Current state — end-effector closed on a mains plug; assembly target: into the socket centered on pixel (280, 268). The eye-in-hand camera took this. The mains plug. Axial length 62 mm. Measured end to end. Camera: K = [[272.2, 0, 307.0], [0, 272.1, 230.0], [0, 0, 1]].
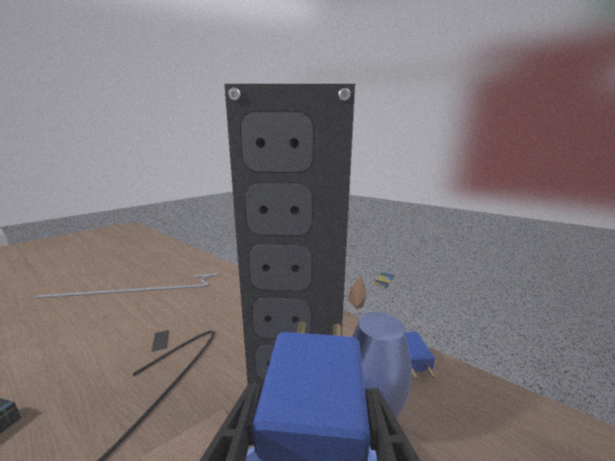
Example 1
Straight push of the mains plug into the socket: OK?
Not yet. Tilt the mains plug's back end 3° right and 3° to the near side, pivoting on its leading end. Move the mains plug 27.1 mm left and 14.7 mm to the near side. Then push it straight in.
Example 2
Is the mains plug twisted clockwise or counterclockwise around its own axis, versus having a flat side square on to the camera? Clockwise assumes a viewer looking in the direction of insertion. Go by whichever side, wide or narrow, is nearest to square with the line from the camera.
Counterclockwise
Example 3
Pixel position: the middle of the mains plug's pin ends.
(319, 325)
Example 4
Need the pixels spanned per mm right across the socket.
1.5
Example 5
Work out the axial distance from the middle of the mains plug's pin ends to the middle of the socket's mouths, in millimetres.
33.4 mm
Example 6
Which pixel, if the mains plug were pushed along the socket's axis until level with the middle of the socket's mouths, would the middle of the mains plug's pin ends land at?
(319, 293)
